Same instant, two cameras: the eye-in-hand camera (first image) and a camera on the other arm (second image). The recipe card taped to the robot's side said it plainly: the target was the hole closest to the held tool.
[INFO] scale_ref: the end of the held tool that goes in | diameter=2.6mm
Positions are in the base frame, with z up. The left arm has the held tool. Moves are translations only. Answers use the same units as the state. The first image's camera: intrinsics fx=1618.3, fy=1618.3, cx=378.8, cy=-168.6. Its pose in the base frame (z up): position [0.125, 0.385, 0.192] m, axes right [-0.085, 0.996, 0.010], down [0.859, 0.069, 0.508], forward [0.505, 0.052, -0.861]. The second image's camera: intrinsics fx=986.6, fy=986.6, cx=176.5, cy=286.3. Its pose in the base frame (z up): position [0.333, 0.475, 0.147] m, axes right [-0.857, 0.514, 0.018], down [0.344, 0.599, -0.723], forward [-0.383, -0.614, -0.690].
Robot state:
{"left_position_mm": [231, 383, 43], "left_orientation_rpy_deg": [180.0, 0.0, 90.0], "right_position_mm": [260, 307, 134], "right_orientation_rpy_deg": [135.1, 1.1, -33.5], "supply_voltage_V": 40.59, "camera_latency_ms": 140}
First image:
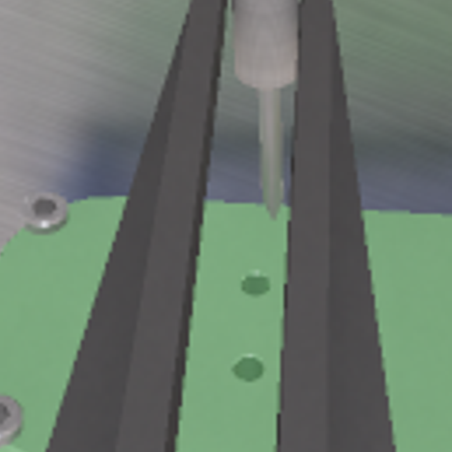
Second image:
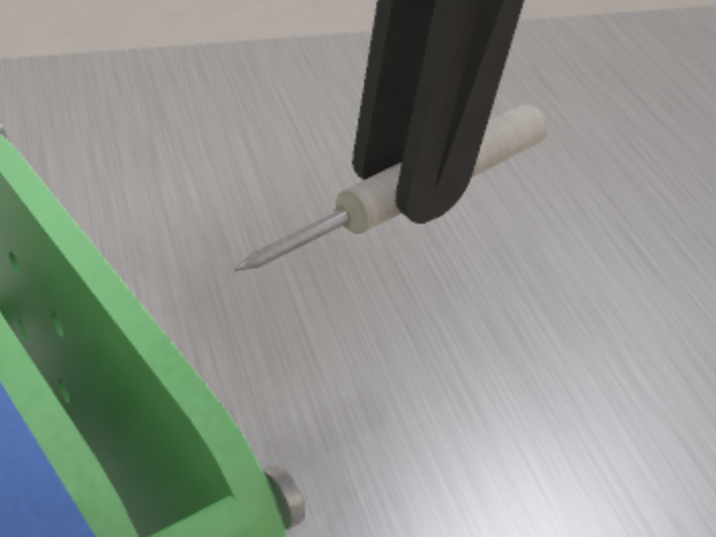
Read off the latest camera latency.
140 ms

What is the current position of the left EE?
[231, 383, 43]

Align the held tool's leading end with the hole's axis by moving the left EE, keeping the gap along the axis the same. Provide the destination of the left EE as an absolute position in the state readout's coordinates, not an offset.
[231, 381, 45]

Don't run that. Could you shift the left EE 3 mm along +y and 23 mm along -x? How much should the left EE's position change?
[-23, 3, 0]
